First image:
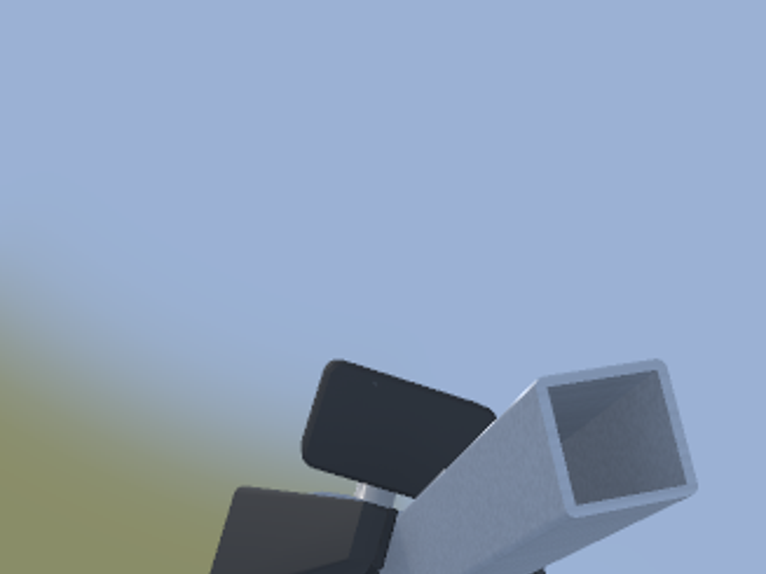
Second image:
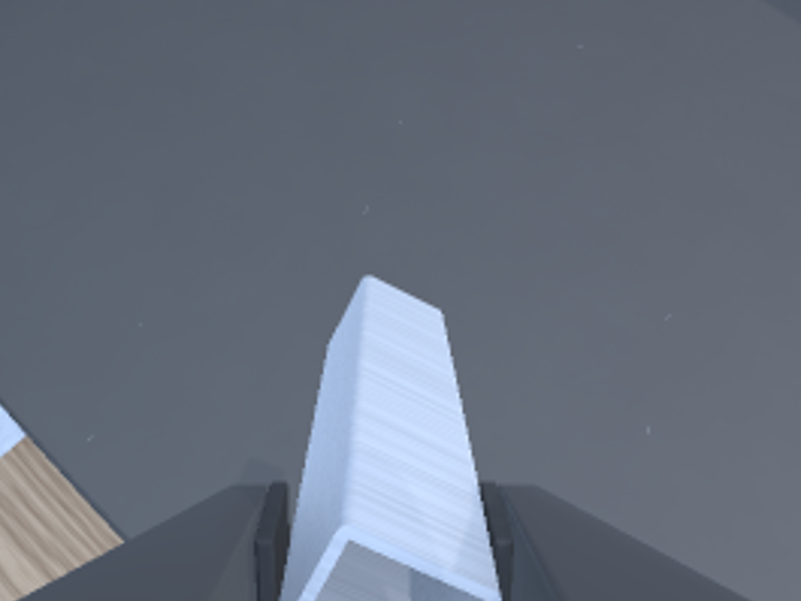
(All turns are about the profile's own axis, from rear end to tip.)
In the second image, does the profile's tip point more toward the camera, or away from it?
away
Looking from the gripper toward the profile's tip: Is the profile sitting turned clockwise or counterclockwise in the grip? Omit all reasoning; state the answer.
clockwise
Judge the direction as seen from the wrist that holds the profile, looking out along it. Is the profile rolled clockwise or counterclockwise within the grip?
clockwise
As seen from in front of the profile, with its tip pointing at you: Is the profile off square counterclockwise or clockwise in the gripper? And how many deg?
27° counterclockwise
